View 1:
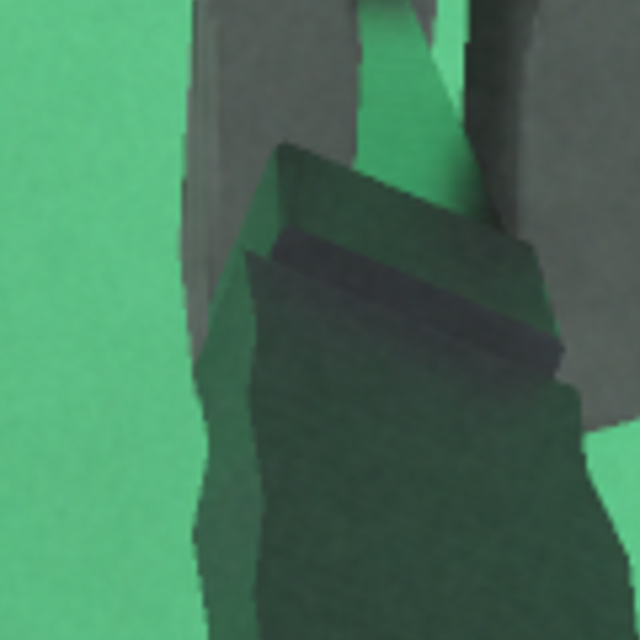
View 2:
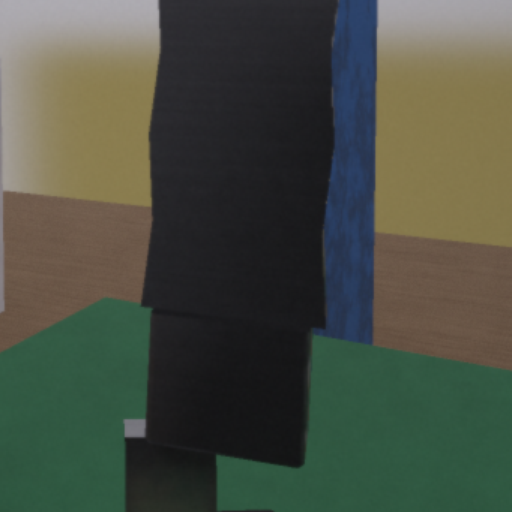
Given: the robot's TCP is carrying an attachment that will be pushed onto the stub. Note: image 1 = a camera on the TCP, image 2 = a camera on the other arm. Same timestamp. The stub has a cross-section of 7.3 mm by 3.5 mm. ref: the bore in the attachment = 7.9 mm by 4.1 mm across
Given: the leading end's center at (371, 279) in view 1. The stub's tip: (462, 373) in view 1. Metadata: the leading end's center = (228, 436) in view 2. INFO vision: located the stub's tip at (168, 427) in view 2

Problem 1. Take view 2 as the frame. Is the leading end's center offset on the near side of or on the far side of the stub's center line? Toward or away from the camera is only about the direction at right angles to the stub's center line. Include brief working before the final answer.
View 2: leading end at (228, 436), stub at (168, 427)
View 1: leading end at (371, 279), stub at (462, 373)
Let g be the gap along the axis, d the offset away from view 2's camera, and s the offset to the right in view 2
s ≈ 4.7 mm
In view 2 it looks -0.5 mm out along the axis: 0.92 g + 0.38 d - 0.01 s = -0.5
In view 1 it looks -4.5 mm out along the axis: 0.4 g + 0.78 d - 0.47 s = -4.5
Solving: g = 0.9 mm, d = -3.4 mm
Final answer: Near side

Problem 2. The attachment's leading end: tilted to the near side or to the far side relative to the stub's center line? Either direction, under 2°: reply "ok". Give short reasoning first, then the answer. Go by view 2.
Leading end at (228, 436)
30 mm back along its center line: (246, 51)
If it were straight, that would be at (225, 51)
The difference has a component of 0.3 px to the far side
At about 0.86 px/mm, that's 0.3 / 0.86 = 0.3 mm
Its tail end leans asin(0.3 / 30) = 1° that way, so its leading end points to the near side
Final answer: ok

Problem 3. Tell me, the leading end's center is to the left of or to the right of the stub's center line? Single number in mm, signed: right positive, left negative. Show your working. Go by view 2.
Leading end at (228, 436), stub at (168, 427)
Gap along the axis ≈ 0.9 mm
Pushed straight on, it lands at (228, 447)
Its miss has a component of 59.6 px right
Scale that way ≈ 12.57 px/mm
Offset = 59.6 / 12.57 = 4.7 mm
Final answer: 4.7

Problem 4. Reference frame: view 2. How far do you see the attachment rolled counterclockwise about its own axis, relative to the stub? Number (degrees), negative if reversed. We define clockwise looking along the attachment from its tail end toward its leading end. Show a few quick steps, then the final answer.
Across its leading end, its midline runs from (154, 424) to (306, 448)
Matched to the stub, that would run from (152, 432) to (304, 439)
So it's rolled about 16° clockwise
Final answer: -16

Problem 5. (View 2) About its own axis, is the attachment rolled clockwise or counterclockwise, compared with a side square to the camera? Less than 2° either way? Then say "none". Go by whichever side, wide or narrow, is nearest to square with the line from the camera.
Clockwise
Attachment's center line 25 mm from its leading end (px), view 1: (414, 571)
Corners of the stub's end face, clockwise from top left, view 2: (124, 419), (210, 418), (216, 436), (124, 437)
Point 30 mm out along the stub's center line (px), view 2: (165, 65)
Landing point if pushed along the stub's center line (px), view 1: (369, 271)

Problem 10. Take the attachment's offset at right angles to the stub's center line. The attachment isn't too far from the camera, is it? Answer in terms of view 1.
No, it isn't.

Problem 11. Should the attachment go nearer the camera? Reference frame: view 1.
No
